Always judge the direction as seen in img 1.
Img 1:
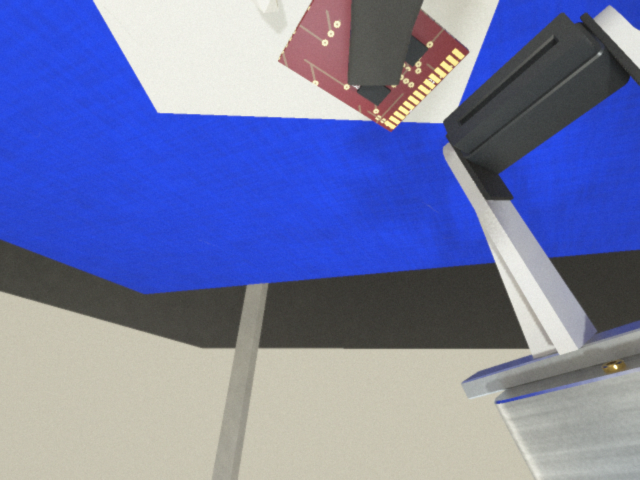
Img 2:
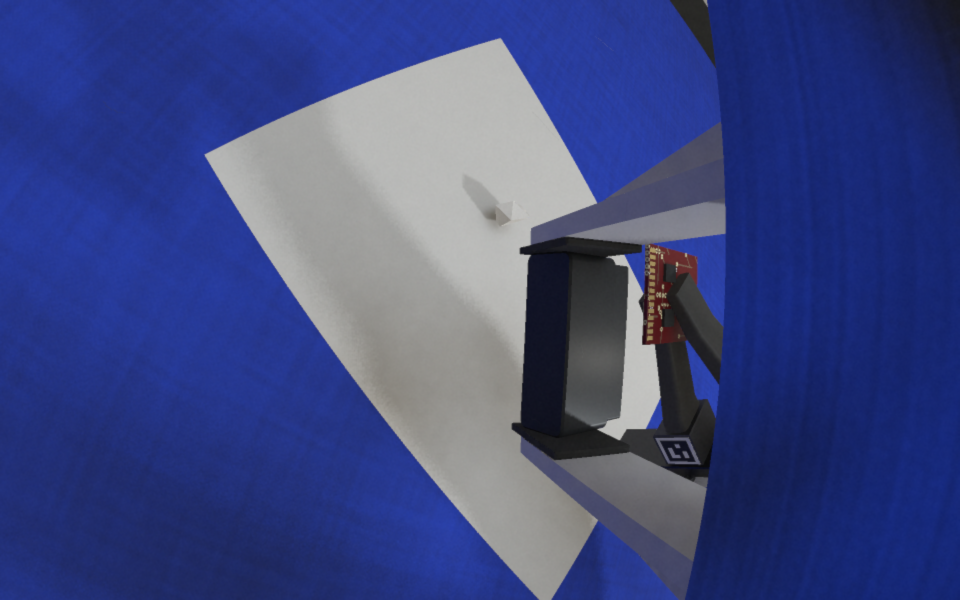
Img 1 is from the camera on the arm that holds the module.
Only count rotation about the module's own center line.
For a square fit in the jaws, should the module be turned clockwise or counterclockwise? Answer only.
clockwise
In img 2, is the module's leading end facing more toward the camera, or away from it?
toward
